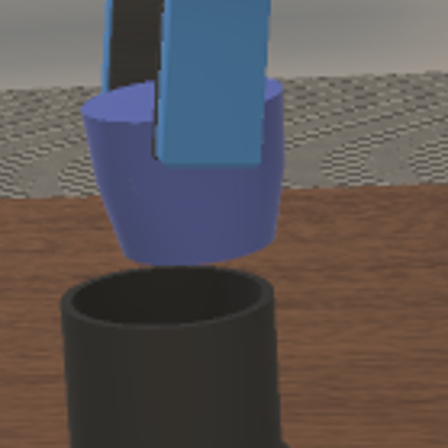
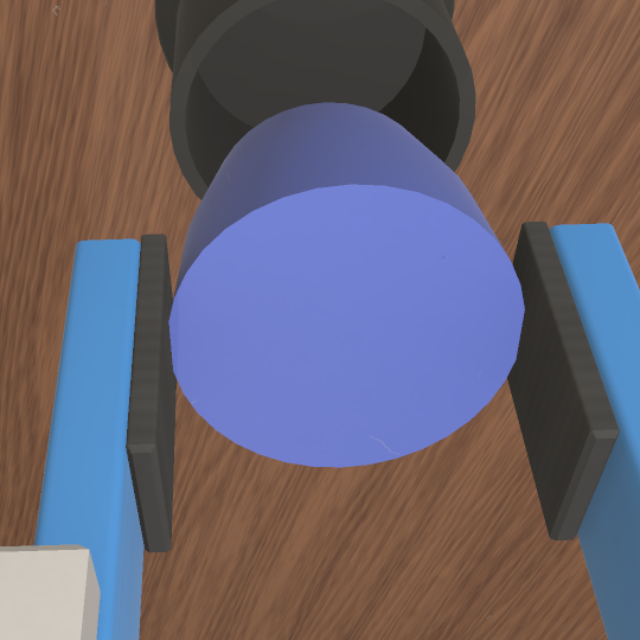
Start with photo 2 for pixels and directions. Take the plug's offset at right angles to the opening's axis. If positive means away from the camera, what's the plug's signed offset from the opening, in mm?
+6 mm

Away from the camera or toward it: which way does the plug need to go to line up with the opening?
toward

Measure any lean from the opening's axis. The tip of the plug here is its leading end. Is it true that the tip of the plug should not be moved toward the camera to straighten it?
No

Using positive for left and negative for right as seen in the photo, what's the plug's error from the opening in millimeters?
+1 mm

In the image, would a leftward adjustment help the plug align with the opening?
No
